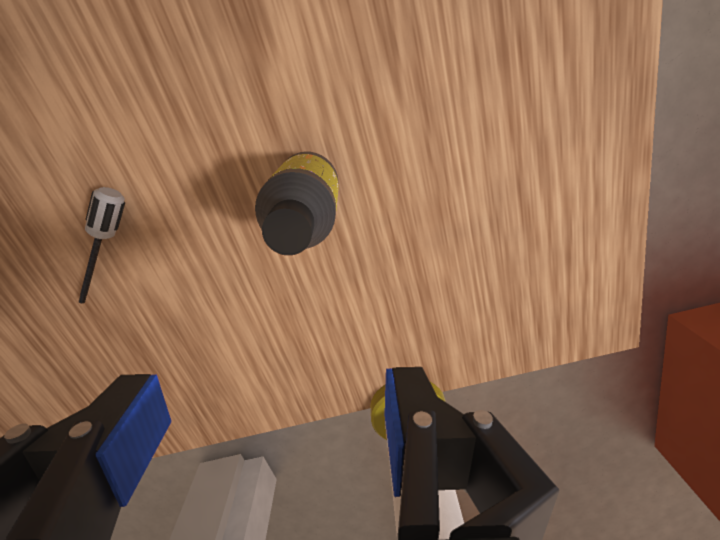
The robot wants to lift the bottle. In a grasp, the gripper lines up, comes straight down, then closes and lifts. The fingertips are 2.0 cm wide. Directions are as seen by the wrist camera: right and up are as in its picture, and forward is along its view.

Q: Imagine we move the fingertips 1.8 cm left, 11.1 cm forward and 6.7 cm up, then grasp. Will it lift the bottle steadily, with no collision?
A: Yes

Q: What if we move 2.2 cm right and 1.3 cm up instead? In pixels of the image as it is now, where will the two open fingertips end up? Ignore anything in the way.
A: (234, 356) and (453, 350)

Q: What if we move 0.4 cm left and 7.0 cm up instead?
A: (153, 175) and (373, 172)

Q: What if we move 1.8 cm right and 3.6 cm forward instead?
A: (256, 367) and (422, 362)

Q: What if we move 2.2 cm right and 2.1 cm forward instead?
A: (254, 378) and (439, 373)

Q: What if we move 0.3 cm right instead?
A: (174, 398) and (394, 391)

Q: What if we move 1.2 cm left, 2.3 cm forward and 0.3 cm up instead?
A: (166, 369) and (350, 364)

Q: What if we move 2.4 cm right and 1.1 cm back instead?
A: (228, 411) and (469, 404)
